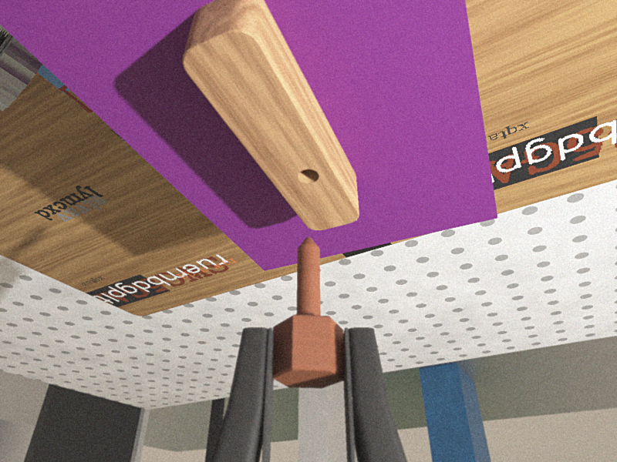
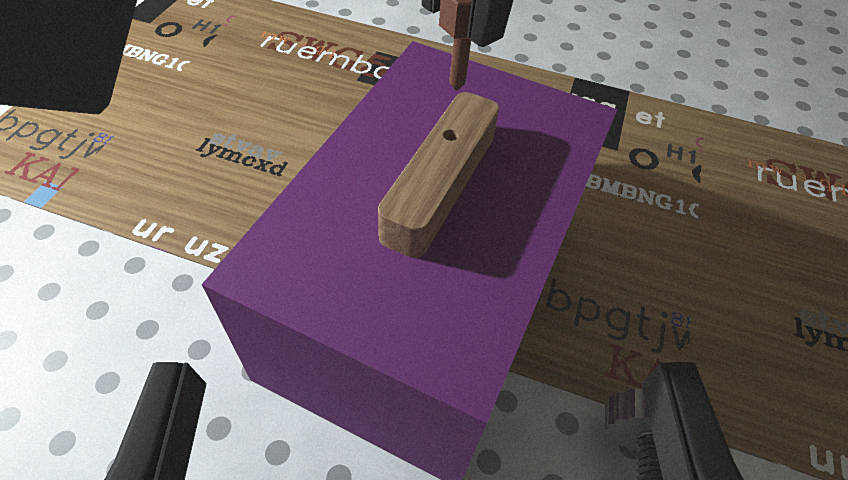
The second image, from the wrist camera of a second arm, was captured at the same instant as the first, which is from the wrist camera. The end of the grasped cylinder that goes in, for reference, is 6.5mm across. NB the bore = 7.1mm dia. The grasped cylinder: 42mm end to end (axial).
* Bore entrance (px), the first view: [308, 176]
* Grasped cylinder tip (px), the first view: [308, 238]
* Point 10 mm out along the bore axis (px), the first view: [308, 200]
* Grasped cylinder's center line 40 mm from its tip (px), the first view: [308, 373]
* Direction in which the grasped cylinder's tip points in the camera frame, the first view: [0.00, -0.82, 0.57]
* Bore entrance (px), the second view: [450, 135]
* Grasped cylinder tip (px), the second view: [456, 89]
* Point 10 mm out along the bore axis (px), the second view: [452, 117]
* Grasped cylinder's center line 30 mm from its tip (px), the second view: [464, 21]
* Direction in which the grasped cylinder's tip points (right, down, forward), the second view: [-0.05, 0.59, 0.80]
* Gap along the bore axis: 25 mm
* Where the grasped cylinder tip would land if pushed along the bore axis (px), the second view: [451, 134]
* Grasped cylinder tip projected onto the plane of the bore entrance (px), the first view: [308, 176]
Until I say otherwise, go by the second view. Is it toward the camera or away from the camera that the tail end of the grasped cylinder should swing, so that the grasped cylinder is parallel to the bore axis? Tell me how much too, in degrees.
0 degrees
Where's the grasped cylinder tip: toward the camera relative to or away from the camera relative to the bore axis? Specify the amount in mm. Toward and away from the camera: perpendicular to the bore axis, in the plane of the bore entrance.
0 mm
